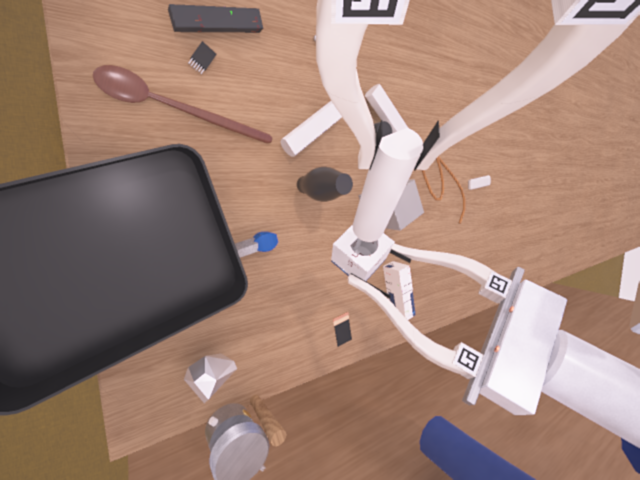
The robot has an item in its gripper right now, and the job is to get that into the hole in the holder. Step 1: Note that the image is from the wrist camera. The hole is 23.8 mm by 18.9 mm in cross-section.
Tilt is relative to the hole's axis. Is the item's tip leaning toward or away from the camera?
It's leaning toward the camera.
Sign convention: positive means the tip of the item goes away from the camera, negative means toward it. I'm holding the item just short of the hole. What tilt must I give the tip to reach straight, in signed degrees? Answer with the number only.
3.0
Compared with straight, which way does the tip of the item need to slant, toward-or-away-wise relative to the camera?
Away from the camera
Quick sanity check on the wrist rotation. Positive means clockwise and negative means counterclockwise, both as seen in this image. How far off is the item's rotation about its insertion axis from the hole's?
17.2°
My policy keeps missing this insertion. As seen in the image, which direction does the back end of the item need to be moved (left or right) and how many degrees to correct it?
Left, 1.7 degrees
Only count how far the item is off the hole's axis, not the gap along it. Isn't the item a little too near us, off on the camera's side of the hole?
Yes
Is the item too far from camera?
No
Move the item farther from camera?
Yes
